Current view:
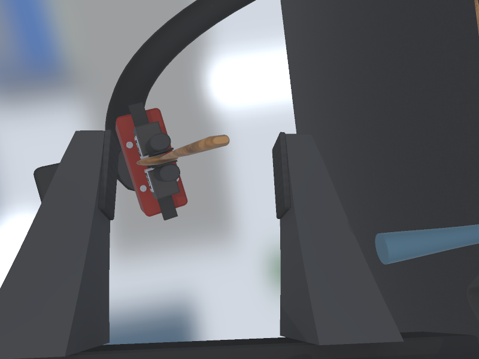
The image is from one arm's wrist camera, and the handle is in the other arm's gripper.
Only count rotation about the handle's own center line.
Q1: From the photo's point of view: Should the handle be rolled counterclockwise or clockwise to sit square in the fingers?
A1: Counterclockwise

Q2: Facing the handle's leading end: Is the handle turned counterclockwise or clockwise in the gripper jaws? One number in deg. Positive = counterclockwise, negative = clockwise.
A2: -8
